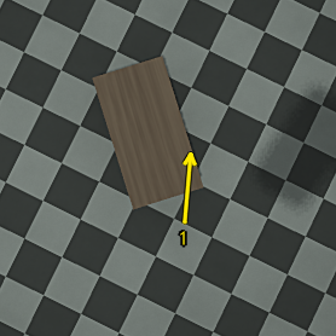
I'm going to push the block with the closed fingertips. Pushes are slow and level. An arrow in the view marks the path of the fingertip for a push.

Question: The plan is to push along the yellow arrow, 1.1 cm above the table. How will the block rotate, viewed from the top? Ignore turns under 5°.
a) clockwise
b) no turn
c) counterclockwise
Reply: c
